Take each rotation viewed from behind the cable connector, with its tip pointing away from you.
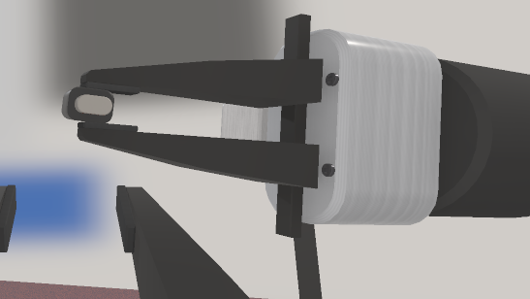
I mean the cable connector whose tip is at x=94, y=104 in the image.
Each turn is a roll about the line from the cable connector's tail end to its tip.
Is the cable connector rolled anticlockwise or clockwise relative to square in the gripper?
anticlockwise
